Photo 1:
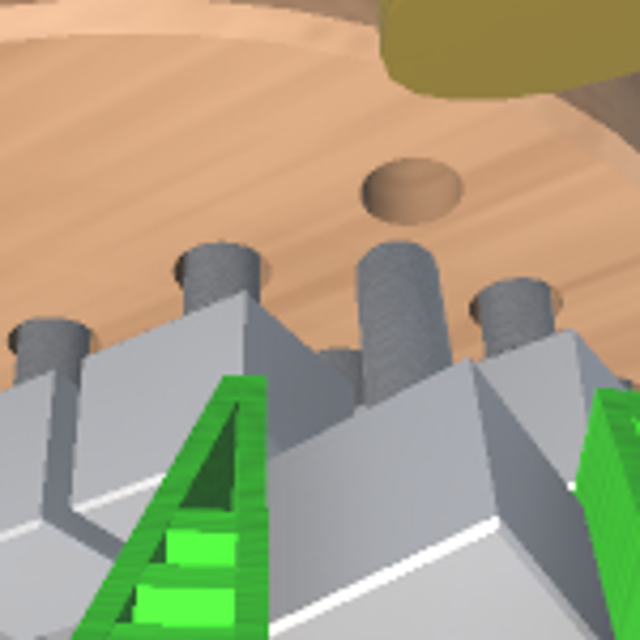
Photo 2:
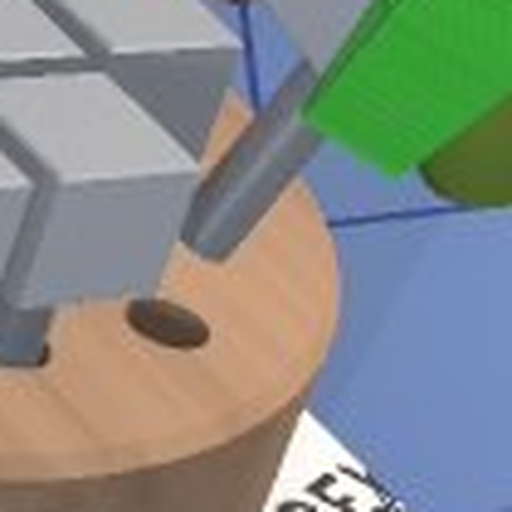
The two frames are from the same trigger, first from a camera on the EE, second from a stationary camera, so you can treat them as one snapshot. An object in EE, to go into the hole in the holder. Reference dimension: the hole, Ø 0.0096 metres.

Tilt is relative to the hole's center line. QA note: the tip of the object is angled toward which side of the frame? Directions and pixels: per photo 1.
Left
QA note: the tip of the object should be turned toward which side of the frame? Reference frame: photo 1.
Right
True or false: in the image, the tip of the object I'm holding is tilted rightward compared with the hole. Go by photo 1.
False
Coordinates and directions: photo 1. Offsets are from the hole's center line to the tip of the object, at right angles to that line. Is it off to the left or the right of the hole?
left
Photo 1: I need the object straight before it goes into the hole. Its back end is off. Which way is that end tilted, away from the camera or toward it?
Toward the camera.
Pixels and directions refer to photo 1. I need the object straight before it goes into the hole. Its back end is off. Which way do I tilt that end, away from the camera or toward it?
Away from the camera.
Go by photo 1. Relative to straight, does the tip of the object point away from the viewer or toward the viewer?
away
